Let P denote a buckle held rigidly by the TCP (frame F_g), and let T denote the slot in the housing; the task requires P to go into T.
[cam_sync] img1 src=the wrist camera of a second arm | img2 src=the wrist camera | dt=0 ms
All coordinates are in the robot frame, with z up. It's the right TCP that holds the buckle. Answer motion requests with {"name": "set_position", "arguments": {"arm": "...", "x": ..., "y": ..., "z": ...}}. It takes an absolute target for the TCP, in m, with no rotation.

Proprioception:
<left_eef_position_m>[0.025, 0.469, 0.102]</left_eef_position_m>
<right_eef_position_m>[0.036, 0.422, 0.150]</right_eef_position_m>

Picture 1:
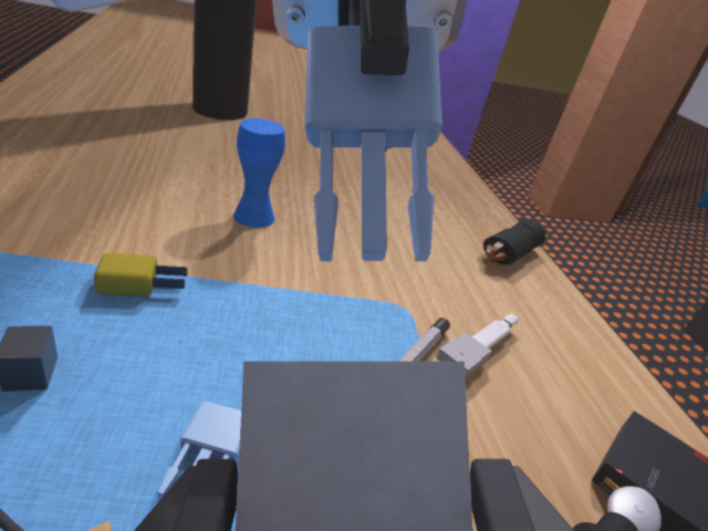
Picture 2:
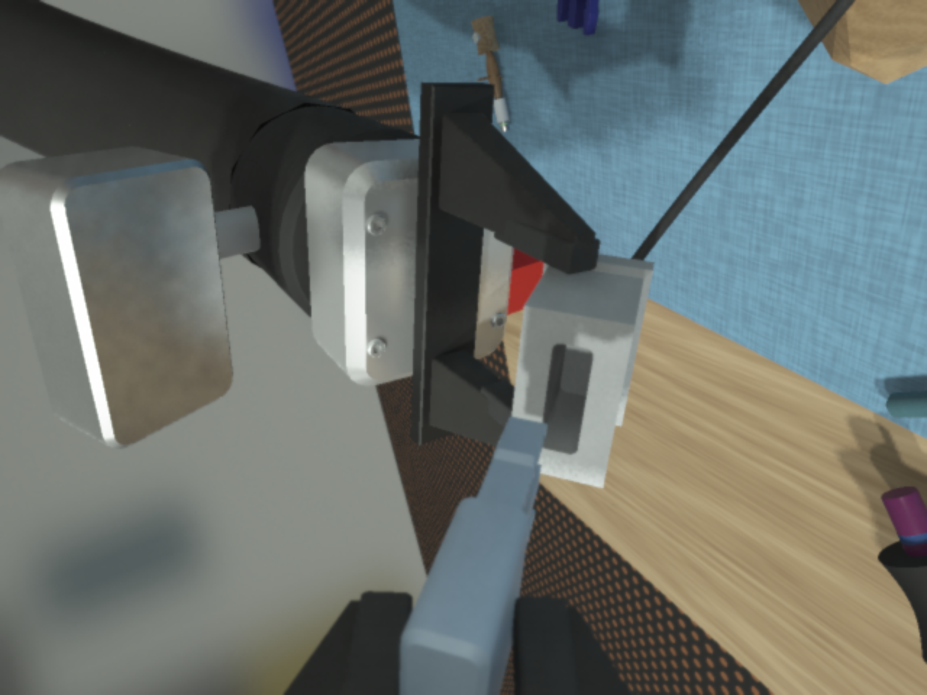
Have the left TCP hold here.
{"name": "set_position", "arguments": {"arm": "left", "x": 0.025, "y": 0.469, "z": 0.102}}
